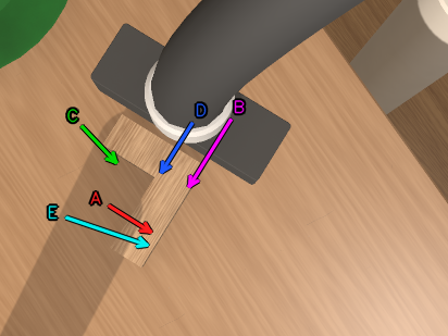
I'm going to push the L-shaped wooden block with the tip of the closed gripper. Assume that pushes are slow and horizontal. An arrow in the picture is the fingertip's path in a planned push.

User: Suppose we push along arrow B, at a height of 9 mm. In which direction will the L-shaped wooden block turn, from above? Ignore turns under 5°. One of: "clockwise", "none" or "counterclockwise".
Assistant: clockwise
